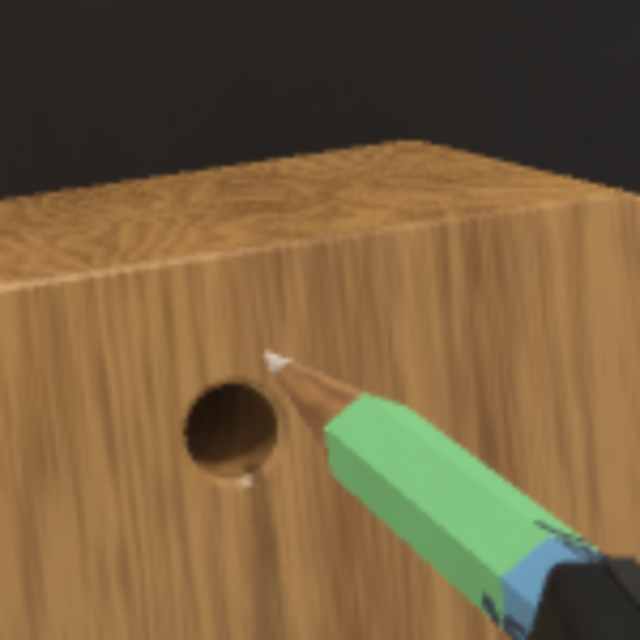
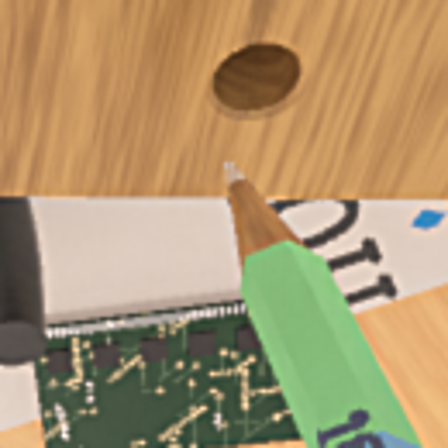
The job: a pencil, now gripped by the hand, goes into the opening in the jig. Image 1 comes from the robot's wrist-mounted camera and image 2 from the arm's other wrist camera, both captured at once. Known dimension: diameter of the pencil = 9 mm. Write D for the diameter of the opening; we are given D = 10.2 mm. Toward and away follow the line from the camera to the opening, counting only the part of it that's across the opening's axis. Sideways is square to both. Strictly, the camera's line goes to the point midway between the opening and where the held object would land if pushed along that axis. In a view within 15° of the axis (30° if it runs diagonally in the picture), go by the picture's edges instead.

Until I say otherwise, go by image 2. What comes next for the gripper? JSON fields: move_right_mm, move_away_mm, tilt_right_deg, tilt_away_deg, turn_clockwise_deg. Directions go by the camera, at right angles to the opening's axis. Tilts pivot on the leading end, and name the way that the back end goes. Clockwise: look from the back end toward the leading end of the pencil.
{"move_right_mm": 6.9, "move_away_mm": -6.4, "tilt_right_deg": -2, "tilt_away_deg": 6, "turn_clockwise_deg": 0}
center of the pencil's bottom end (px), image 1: (267,356)
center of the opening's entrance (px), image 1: (234,433)
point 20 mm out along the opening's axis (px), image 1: (314,499)
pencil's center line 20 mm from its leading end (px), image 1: (363,435)
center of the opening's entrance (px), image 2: (258,81)
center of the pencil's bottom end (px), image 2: (228,163)
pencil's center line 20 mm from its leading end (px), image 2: (277,268)
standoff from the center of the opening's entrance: 4.4 mm
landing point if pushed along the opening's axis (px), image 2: (218,140)
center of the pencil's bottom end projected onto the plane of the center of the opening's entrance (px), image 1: (250,345)
